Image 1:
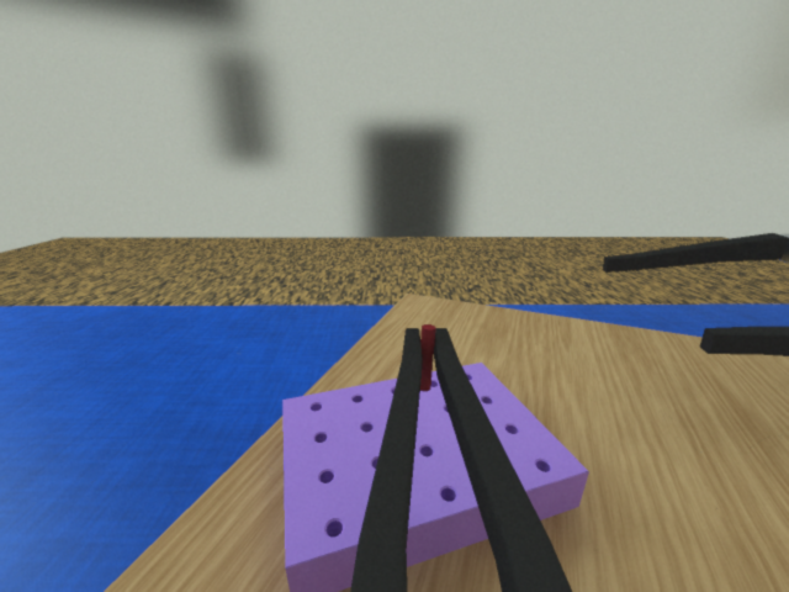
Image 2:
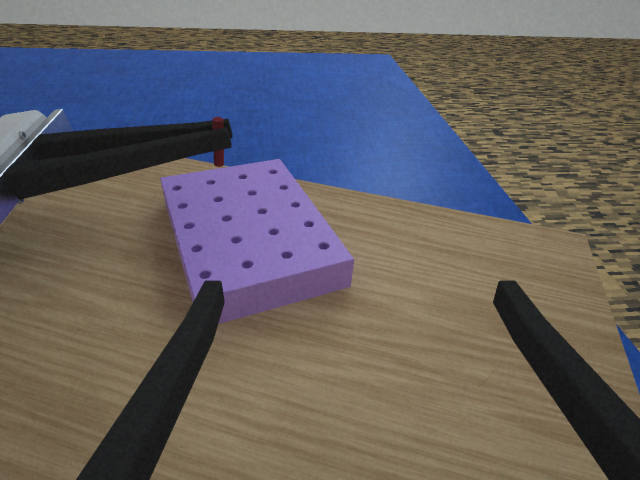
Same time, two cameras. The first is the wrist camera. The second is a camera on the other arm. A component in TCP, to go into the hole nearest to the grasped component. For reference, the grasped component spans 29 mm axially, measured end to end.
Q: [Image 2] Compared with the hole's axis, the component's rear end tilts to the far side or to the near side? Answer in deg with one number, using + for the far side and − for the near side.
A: -3

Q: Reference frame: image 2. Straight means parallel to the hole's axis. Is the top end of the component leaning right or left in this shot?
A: Right.

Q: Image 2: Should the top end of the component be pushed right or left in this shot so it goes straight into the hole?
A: Left.

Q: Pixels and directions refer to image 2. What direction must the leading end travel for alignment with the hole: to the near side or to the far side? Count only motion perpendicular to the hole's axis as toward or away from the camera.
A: near side

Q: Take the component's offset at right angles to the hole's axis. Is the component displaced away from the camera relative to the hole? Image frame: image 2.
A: Yes
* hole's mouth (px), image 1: [426, 450]
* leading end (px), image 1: [424, 387]
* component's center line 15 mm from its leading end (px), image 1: [426, 357]
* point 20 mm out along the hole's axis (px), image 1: [428, 418]
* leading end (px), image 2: [218, 164]
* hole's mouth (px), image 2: [226, 217]
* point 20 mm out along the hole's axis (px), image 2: [223, 192]
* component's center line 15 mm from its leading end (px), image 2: [218, 141]
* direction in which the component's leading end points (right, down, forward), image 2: [-0.13, 0.76, 0.64]
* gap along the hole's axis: 0.0383 m
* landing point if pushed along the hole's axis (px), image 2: [224, 215]
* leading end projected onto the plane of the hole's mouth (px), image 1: [421, 452]

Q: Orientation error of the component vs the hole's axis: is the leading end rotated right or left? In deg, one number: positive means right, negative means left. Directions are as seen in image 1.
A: -2
